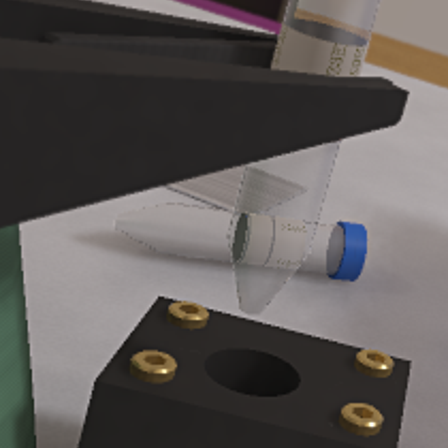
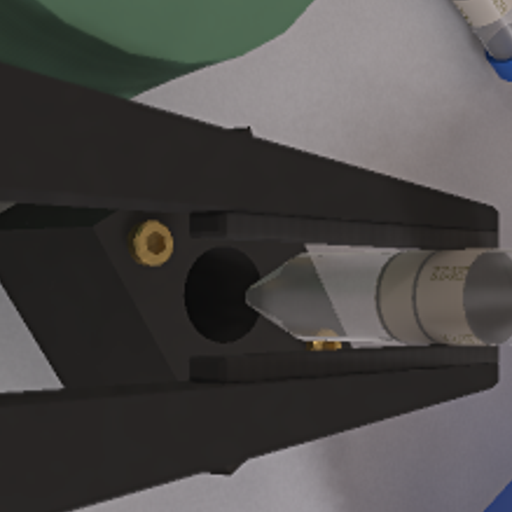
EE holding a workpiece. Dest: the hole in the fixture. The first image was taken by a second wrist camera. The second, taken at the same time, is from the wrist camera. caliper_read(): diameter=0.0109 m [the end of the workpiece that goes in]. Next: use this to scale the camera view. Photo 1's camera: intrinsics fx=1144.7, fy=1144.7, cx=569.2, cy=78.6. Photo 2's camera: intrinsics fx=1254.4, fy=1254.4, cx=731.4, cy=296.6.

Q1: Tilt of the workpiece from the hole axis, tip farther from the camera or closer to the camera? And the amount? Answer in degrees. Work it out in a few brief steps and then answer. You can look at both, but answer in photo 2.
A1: If it were straight, the workpiece would be seen about 42° from end-on
It's seen about 41° from end-on
Its tail end leans 42 - 41 = 1° closer to the camera, so its tip points farther from the camera
Answer: farther, 1°

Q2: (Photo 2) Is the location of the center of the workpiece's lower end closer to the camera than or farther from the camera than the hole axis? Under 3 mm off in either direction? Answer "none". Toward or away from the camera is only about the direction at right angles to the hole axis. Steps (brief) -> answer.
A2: Photo 2: tip at [253, 296], hole at [225, 294]
Photo 1: tip at [250, 310], hole at [252, 371]
Let g be the gap along the axis, d the offset away from photo 2's camera, and s the offset downward in photo 2
s ≈ 0.2 mm
In photo 2 it looks 3.4 mm out along the axis: 0.65 g + 0.76 d = 3.4
In photo 1 it looks 7.5 mm out along the axis: 0.89 g + 0.36 d - 0.27 s = 7.5
Solving: g = 10.2 mm, d = -4.3 mm
Answer: closer

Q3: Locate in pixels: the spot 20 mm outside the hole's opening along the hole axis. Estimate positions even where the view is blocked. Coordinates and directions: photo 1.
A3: [290, 237]

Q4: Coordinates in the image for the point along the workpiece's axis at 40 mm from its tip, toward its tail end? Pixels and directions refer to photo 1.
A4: [329, 22]

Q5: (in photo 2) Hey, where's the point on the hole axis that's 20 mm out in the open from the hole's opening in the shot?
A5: [335, 294]

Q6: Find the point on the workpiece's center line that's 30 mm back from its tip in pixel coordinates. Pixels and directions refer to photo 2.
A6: [435, 297]

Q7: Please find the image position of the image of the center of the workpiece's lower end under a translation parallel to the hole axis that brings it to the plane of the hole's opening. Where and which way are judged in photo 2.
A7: [197, 296]

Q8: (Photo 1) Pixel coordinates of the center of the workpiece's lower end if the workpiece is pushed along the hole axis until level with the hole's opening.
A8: [231, 380]
